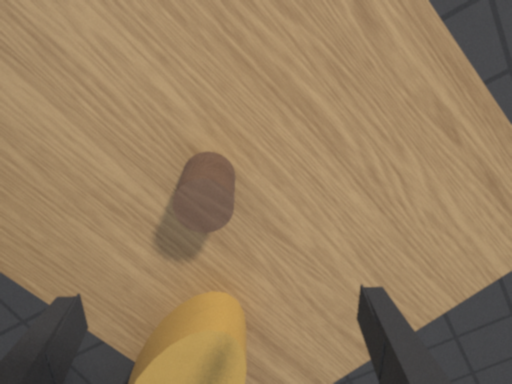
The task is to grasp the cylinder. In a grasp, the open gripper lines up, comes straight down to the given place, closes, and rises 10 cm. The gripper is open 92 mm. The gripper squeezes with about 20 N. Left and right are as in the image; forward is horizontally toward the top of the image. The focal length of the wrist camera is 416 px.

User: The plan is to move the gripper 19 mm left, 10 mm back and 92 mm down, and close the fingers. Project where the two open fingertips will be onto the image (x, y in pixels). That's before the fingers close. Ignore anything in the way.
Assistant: [111, 209] and [280, 205]

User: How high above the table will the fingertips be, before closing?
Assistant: 48 mm

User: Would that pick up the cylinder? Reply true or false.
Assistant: false

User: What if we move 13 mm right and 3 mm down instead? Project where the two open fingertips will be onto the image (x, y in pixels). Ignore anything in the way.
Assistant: [125, 303] and [392, 295]
